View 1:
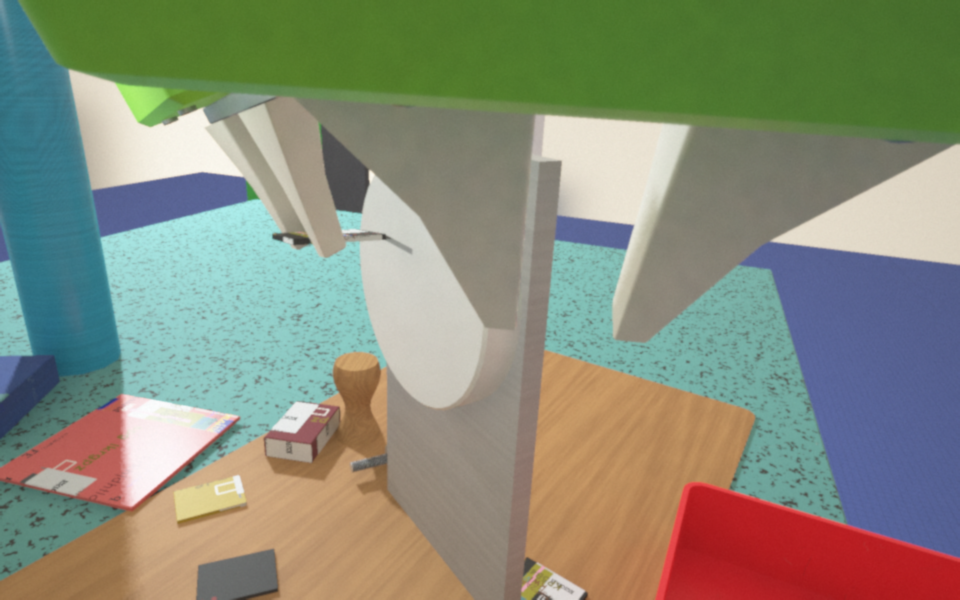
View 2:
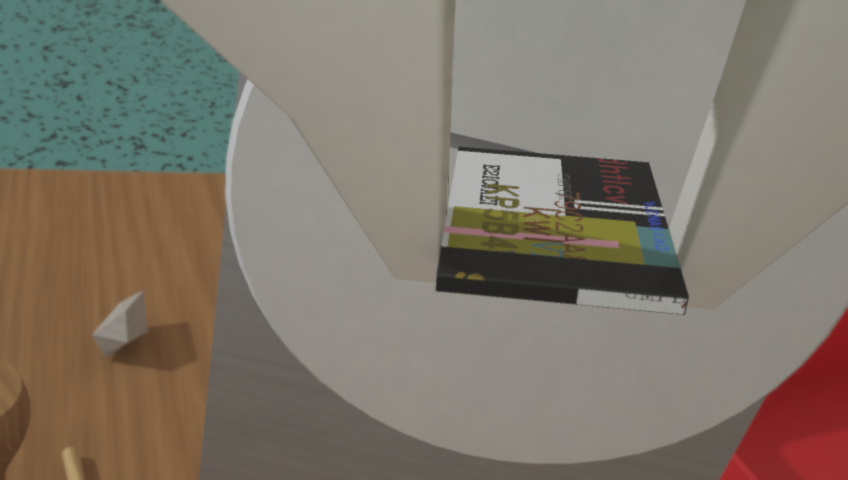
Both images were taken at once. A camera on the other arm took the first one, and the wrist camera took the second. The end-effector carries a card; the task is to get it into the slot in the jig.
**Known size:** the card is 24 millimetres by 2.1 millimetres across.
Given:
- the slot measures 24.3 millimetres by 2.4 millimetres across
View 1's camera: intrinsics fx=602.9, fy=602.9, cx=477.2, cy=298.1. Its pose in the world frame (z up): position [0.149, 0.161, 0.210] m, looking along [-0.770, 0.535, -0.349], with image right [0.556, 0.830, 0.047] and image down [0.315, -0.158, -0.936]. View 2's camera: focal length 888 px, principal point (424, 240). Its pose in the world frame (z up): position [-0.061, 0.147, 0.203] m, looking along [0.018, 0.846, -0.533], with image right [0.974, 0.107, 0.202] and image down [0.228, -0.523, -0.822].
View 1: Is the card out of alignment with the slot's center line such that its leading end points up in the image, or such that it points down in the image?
down
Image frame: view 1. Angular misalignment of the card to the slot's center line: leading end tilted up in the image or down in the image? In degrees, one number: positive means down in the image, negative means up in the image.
3
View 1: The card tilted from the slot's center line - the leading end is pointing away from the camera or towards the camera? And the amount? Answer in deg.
away, 1°
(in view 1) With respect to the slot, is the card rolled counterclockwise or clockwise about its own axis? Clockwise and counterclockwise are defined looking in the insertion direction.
counterclockwise
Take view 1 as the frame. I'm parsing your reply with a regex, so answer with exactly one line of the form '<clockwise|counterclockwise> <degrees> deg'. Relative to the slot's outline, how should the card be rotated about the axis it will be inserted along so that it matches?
clockwise 9 deg
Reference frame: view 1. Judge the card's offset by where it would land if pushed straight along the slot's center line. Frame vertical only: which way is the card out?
Toward the top
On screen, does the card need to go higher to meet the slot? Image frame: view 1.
No
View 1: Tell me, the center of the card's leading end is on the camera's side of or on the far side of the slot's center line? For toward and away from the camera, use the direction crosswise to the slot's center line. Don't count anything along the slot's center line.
camera's side
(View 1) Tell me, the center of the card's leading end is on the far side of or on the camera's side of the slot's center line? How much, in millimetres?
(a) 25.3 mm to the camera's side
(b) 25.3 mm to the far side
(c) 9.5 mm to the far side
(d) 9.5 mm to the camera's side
d
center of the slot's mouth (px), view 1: (397, 244)
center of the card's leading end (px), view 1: (371, 234)
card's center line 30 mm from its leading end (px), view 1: (288, 238)
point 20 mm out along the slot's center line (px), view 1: (348, 250)
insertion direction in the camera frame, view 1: [0.83, -0.16, 0.53]
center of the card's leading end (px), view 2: (552, 161)
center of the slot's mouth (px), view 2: (484, 148)
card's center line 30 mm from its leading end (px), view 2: (559, 284)
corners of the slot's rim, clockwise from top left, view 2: (404, 121), (568, 160), (563, 174), (401, 136)
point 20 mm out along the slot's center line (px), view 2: (476, 217)
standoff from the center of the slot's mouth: 14.2 mm
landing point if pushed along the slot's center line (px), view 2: (550, 116)
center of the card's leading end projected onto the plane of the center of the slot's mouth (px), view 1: (407, 230)
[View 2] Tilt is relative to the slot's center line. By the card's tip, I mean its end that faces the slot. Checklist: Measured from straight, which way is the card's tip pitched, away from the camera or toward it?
The tip is pitched 3° away from the camera.
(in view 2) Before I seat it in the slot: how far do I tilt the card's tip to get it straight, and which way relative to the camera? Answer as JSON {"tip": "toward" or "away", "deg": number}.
{"tip": "toward", "deg": 3}
